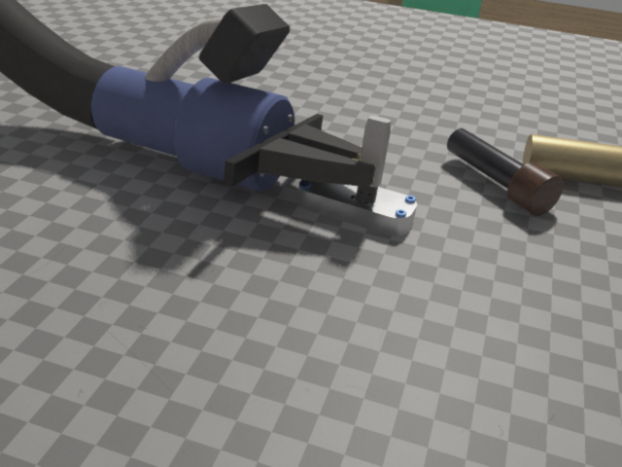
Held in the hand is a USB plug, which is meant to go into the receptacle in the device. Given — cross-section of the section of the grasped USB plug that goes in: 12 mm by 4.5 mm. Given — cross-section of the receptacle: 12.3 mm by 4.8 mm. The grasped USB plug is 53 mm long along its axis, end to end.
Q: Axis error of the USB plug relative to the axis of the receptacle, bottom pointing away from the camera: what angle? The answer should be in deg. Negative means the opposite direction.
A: -8.6
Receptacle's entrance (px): (360, 199)
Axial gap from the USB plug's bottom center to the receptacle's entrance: 1.5 mm
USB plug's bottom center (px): (365, 200)
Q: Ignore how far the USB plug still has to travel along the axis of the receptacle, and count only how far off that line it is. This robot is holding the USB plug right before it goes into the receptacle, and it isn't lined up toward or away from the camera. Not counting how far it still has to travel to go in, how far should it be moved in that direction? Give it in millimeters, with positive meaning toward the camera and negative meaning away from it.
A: -3.3 mm
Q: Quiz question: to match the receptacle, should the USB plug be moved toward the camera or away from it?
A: Away from it
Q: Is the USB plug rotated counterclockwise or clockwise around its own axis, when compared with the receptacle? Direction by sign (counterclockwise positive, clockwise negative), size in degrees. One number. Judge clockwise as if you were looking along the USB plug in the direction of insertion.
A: 0.0
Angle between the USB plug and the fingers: 90.0°
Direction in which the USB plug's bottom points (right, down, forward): [-0.12, 0.89, 0.44]
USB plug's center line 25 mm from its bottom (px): (372, 163)
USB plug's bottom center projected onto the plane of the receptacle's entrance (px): (365, 202)
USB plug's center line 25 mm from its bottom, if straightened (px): (370, 165)
